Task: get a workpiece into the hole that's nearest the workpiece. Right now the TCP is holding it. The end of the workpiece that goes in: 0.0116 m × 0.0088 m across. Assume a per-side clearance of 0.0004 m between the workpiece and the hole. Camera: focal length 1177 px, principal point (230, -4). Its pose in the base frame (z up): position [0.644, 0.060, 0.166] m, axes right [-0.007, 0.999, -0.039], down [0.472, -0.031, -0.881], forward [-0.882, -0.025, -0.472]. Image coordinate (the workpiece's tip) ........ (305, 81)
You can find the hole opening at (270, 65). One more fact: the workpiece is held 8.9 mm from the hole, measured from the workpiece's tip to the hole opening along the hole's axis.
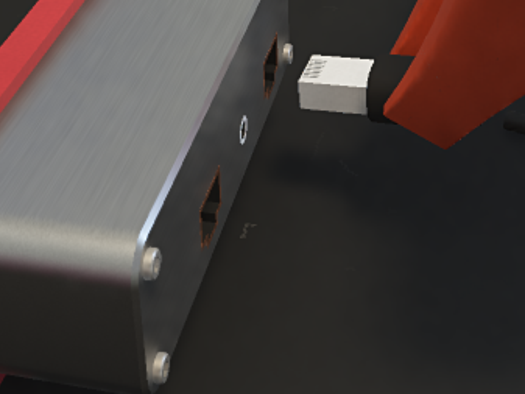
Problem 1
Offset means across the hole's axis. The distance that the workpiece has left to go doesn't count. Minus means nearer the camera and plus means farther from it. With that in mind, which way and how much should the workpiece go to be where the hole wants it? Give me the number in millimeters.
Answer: +4.4 mm
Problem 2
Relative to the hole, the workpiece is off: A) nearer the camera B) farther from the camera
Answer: A
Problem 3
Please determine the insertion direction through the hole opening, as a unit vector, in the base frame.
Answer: [-0.24, -0.97, 0.00]
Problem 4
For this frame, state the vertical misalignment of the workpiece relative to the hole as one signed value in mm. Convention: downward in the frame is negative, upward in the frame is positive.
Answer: -2.7 mm
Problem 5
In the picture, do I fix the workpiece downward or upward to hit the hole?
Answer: Fix it upward in the picture.
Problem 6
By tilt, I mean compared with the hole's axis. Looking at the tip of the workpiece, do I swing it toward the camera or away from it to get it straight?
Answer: Toward
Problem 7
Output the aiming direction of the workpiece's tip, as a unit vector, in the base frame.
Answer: [-0.31, -0.95, -0.06]
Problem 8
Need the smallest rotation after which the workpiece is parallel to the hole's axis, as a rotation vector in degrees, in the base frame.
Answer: [-4, 1, 4]
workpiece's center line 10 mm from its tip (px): (350, 85)
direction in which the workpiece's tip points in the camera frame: [-0.94, -0.06, 0.33]
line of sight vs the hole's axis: 78.7°
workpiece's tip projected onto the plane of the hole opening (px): (265, 77)
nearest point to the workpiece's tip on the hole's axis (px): (310, 69)
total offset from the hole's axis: 5.1 mm
